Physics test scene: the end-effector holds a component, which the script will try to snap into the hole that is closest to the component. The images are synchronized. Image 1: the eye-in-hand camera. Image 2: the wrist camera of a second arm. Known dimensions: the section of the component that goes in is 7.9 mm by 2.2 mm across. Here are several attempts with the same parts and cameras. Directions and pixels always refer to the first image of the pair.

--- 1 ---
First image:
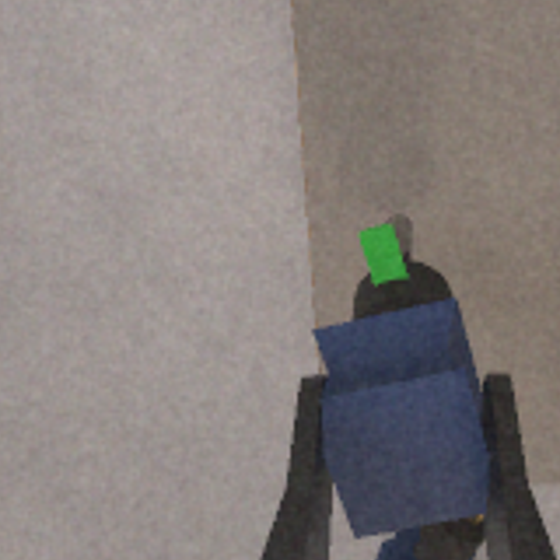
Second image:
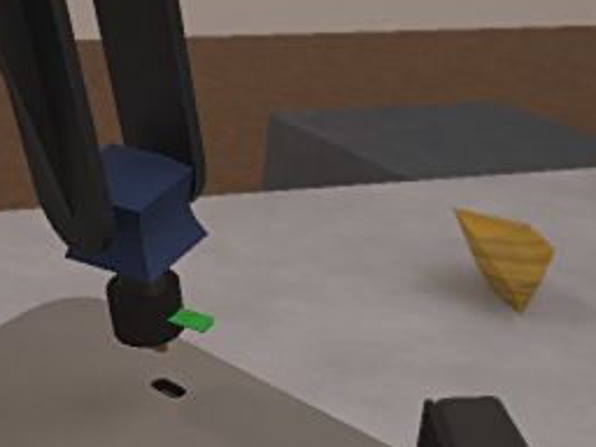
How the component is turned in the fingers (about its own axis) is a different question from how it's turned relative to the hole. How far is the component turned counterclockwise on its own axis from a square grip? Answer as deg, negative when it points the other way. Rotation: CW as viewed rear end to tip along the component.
14
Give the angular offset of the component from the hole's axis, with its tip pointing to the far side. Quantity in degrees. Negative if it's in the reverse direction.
4
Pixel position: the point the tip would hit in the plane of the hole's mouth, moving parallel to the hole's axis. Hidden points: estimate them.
(403, 250)
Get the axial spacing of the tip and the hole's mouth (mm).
10.5

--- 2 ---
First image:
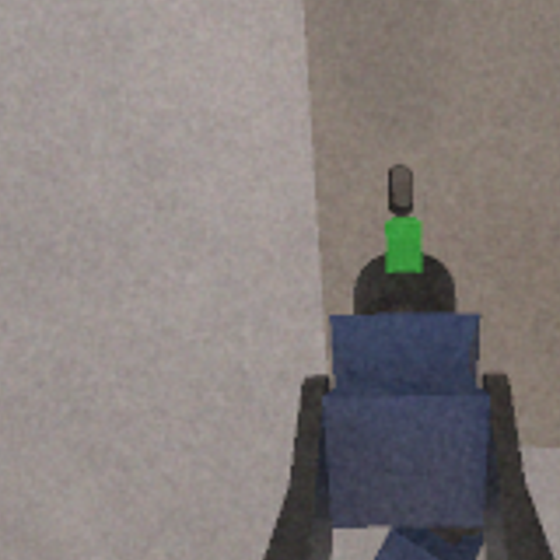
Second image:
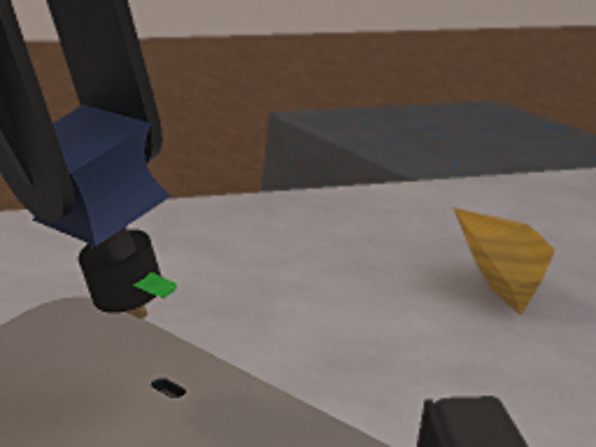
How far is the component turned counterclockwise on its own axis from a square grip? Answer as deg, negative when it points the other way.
0
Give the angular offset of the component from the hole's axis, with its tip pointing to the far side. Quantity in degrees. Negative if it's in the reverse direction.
-2
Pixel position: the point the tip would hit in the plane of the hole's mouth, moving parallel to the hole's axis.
(412, 211)
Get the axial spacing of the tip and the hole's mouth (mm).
19.1

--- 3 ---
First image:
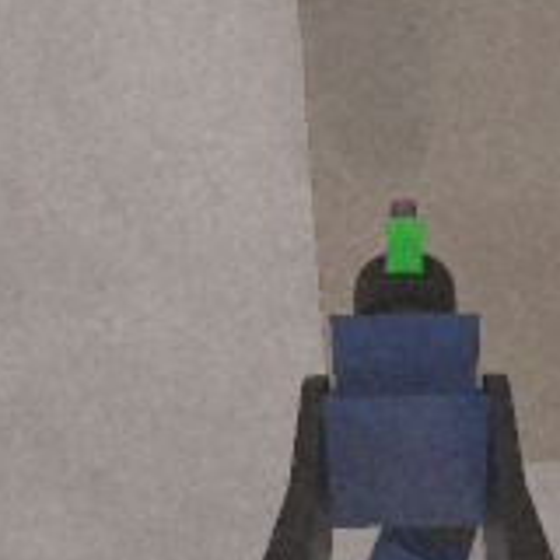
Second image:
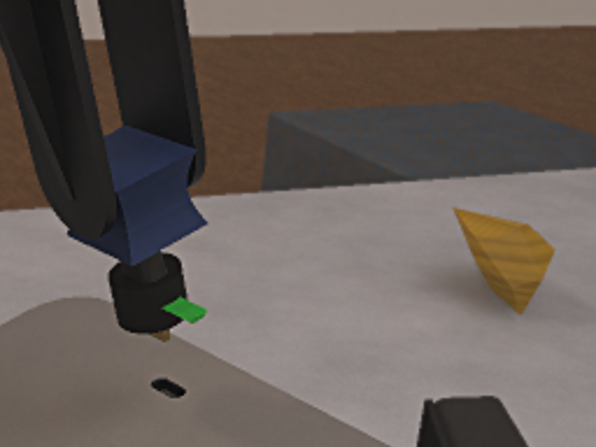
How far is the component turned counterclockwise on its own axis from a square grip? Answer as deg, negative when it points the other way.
0
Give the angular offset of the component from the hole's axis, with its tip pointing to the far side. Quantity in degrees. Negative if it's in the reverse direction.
0
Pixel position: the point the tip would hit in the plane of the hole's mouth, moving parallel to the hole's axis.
(403, 224)
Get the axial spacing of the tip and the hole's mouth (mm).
13.8
